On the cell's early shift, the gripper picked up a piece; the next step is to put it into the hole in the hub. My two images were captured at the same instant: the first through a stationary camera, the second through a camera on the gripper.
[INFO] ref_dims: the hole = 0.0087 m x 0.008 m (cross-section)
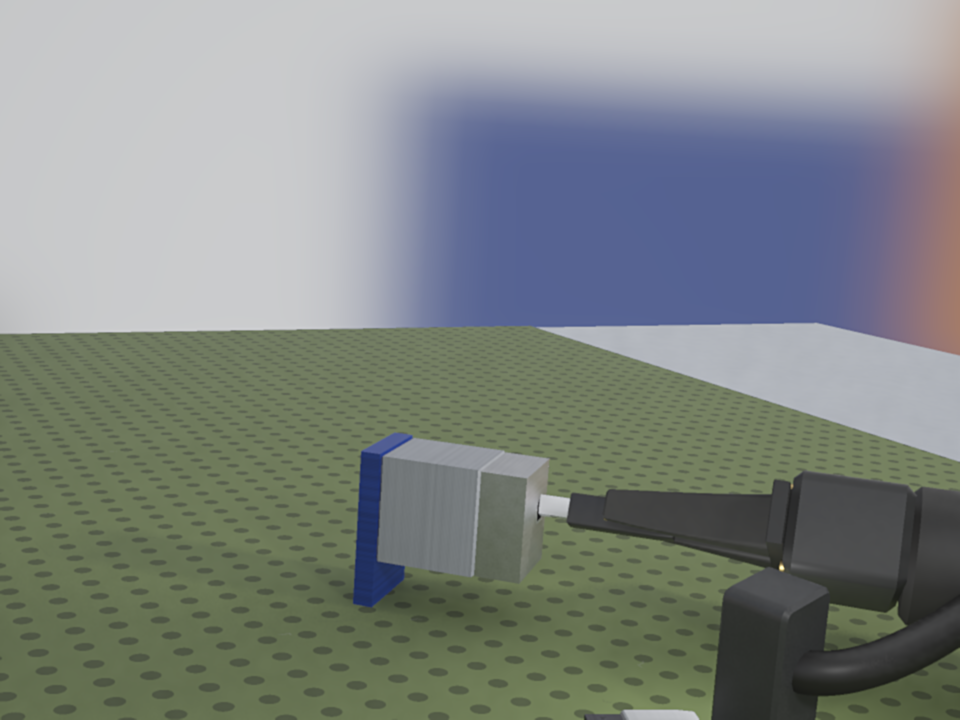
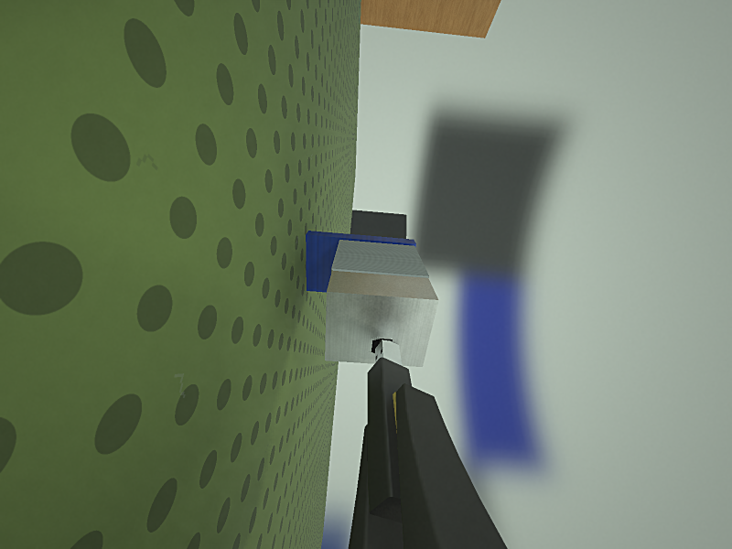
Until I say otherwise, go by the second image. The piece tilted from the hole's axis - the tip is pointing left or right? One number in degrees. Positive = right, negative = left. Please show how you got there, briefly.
Tip at (386, 347)
50 mm back along its center line: (399, 492)
If it were straight, that would be at (400, 490)
The difference has a component of 1.1 px left
At about 4.15 px/mm, that's 1.1 / 4.15 = 0.3 mm
Its rear end leans asin(0.3 / 50) = 0° that way
Answer: 0

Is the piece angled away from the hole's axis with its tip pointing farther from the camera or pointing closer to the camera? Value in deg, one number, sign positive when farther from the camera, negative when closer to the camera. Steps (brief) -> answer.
If it were straight, the piece would be seen about 42° from end-on
It's seen about 43° from end-on
Its rear end leans 43 - 42 = 1° farther from the camera, so its tip points closer to the camera
Answer: -1

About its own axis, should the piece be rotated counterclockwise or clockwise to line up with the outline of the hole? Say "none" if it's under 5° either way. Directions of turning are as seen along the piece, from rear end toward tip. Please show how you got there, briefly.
Across its tip, its midline runs from (378, 344) to (393, 351)
Matched to the hole, that would run from (377, 347) to (394, 348)
So it's rolled about 26° clockwise
Answer: Counterclockwise
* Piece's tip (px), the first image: (540, 505)
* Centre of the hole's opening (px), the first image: (539, 509)
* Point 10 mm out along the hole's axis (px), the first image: (564, 513)
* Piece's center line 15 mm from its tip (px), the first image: (577, 510)
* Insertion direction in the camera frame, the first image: [-0.95, -0.12, 0.28]
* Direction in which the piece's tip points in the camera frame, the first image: [-0.96, -0.11, 0.26]
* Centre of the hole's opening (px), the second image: (381, 346)
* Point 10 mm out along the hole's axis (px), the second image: (382, 365)
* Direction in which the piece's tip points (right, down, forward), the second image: [0.00, -0.46, 0.89]
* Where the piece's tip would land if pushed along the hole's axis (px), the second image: (386, 347)
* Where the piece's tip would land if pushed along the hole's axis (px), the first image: (540, 505)
